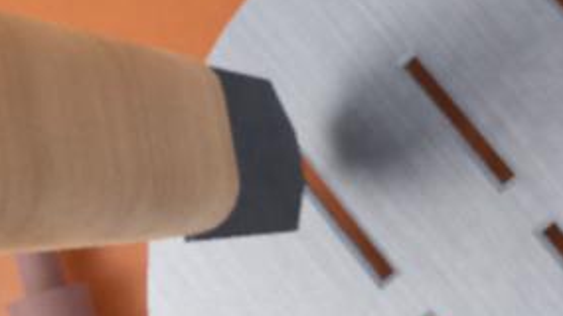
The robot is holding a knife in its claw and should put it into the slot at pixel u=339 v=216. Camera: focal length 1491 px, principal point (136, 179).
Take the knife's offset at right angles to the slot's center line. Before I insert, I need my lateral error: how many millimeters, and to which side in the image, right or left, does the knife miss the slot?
4.0 mm, left

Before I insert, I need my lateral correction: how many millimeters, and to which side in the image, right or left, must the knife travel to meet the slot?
4.0 mm, right

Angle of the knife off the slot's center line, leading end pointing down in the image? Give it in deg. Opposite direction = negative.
0.0

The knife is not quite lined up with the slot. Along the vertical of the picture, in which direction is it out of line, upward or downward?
Upward

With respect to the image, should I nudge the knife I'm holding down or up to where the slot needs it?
down

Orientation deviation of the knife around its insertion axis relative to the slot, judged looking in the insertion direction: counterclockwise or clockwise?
clockwise

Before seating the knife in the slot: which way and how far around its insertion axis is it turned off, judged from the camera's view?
clockwise 28.4°

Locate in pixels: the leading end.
(298, 157)

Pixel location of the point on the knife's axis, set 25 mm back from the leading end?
(233, 152)

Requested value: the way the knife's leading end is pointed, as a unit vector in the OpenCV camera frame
[0.38, 0.01, 0.93]

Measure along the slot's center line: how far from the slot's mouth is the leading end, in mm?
Hard to tell when looking along the axis: about 0 to 18 mm. A look from the side would settle it.

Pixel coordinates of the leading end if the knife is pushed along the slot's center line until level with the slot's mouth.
(307, 157)

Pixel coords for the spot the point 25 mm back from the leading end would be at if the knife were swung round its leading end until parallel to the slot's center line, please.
(233, 152)
